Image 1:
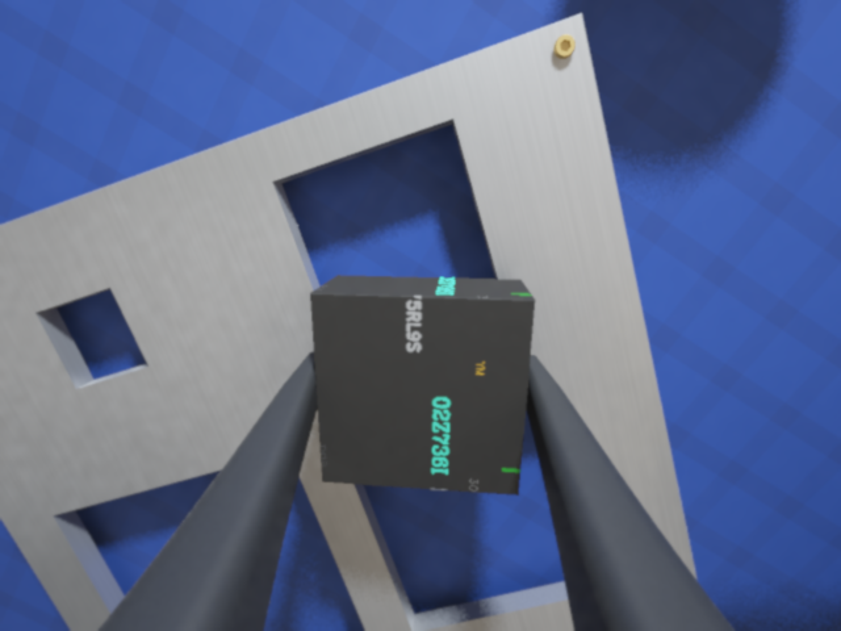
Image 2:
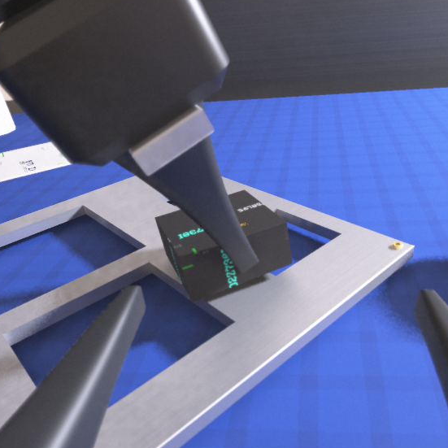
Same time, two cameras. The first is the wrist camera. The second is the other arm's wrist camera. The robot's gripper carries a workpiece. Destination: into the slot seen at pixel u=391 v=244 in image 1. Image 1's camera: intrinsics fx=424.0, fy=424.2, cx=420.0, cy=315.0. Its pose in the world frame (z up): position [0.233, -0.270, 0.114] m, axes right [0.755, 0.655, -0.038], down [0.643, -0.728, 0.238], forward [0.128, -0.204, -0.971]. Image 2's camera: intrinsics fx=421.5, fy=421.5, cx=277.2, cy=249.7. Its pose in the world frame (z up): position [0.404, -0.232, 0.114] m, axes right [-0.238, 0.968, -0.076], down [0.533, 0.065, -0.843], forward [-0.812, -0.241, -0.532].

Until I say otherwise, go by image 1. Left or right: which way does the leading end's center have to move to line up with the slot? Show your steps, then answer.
Leading end at (426, 362), slot at (391, 244)
Gap along the axis ≈ 3.2 mm
Pushed straight in, it lands at (426, 358)
Its miss has a component of 34.9 px right
Scale that way ≈ 3.84 px/mm
Offset = 34.9 / 3.84 = 9.1 mm
Answer: Left
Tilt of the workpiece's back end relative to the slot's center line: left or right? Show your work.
Leading end at (426, 362)
20 mm back along its center line: (419, 398)
If it were straight, that would be at (424, 394)
The difference has a component of 5.0 px left
At about 4.64 px/mm, that's 5.0 / 4.64 = 1.1 mm
Its back end leans asin(1.1 / 20) = 3° that way, so its leading end points right
Answer: Left
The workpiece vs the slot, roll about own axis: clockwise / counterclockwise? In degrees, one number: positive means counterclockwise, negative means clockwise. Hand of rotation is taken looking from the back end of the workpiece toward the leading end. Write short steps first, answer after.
Across its leading end, its midline runs from (341, 359) to (514, 366)
Matched to the slot, that would run from (346, 383) to (512, 340)
So it's rolled about 18° clockwise
Answer: -18
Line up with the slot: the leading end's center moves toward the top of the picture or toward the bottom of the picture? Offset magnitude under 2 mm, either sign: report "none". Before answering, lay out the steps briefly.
Leading end at (426, 362), slot at (391, 244)
Gap along the axis ≈ 3.2 mm
Pushed straight in, it lands at (426, 358)
Its miss has a component of 114.1 px toward the bottom of the picture
Scale that way ≈ 3.76 px/mm
Offset = 114.1 / 3.76 = 30.3 mm
Answer: Up
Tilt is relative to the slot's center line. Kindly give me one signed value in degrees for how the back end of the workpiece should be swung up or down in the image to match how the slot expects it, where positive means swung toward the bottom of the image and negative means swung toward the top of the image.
-2°
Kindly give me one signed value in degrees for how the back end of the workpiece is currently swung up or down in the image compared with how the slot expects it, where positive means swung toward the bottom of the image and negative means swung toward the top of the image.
+2°
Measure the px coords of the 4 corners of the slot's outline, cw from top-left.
(272, 181), (453, 118), (504, 303), (337, 353)
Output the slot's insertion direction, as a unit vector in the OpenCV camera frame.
[0.04, -0.24, 0.97]
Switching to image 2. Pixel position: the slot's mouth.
(276, 237)
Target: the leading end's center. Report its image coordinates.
(225, 259)
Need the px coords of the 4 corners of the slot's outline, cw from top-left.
(211, 242), (276, 208), (341, 233), (275, 276)
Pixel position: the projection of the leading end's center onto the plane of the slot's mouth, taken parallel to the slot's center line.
(226, 265)
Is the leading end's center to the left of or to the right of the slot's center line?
Left
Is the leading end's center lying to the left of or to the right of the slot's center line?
Left
